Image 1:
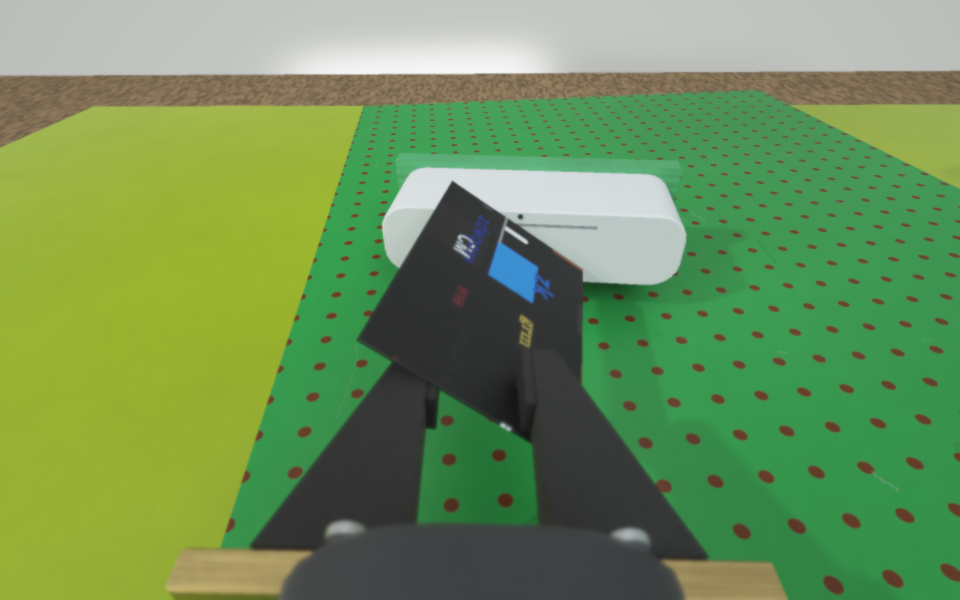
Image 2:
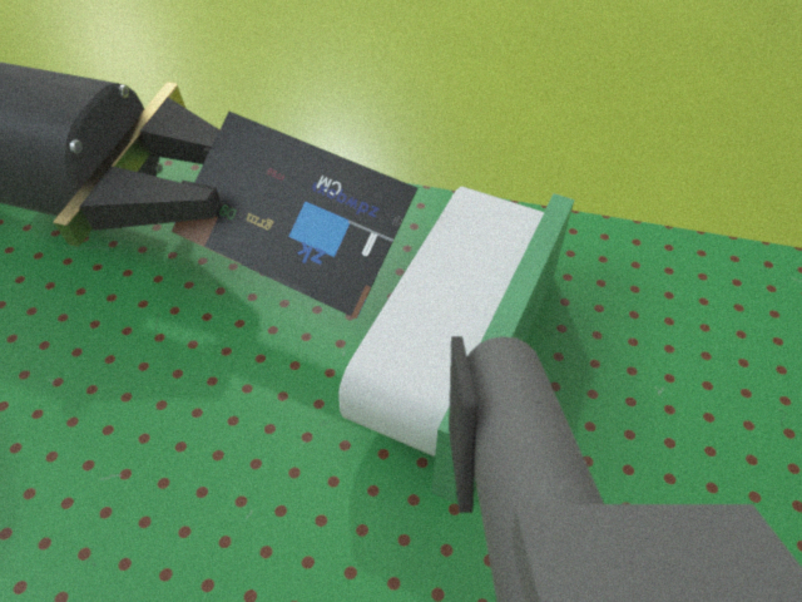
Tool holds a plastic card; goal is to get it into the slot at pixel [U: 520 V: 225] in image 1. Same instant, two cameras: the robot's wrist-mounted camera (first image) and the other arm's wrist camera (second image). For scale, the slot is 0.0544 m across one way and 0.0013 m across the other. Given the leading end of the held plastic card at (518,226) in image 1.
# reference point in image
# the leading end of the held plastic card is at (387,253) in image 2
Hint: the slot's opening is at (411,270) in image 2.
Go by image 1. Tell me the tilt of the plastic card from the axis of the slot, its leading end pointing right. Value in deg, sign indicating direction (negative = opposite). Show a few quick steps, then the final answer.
Leading end at (518,226)
50 mm back along its center line: (498,309)
If it were straight, that would be at (507,317)
The difference has a component of 10.2 px left
At about 3.87 px/mm, that's 10.2 / 3.87 = 2.6 mm
Its rear end leans asin(2.6 / 50) = 3° that way, so its leading end points right
So: +3
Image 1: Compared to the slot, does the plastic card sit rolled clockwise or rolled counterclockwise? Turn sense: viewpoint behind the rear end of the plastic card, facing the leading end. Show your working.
Across its leading end, its midline runs from (455,183) to (578,267)
Matched to the slot, that would run from (444,221) to (595,231)
So it's rolled about 33° clockwise
So: Clockwise
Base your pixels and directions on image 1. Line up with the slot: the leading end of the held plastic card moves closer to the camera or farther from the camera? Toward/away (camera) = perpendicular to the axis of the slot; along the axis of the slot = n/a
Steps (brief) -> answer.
Image 1: leading end at (518,226), slot at (520,225)
Image 2: leading end at (387,253), slot at (411,270)
Let g be the gap along the axis, d the offset away from image 1's camera, and s the offset to the right in image 1
s ≈ -0.4 mm
In image 1 it looks 0.6 mm out along the axis: 0.47 g + 0.88 d = 0.6
In image 2 it looks 10.7 mm out along the axis: 0.97 g - 0.22 d + 0.15 s = 10.7
Solving: g = 10.0 mm, d = -4.7 mm
So: Farther
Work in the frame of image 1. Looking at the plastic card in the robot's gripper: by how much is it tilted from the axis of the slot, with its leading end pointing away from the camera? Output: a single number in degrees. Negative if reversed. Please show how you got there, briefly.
Leading end at (518,226)
50 mm back along its center line: (498,309)
If it were straight, that would be at (507,317)
The difference has a component of 7.1 px closer to the camera
At about 3.05 px/mm, that's 7.1 / 3.05 = 2.3 mm
Its rear end leans asin(2.3 / 50) = 3° that way, so its leading end points farther from the camera
So: +3
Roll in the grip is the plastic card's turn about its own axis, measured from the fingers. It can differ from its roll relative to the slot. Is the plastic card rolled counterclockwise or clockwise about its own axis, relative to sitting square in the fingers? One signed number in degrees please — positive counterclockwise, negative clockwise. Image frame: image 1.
-30
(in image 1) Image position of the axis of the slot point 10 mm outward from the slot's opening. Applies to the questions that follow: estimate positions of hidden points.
(518,238)
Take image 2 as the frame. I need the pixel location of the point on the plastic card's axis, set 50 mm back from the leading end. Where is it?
(275,204)
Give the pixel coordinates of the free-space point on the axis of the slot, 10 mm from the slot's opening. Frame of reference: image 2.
(387,262)
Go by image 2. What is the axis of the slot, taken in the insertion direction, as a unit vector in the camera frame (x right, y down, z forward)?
[0.91, 0.34, -0.26]
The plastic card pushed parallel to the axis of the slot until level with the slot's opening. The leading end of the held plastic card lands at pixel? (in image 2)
(412,262)
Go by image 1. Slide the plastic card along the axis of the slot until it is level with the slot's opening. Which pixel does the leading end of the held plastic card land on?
(520,213)
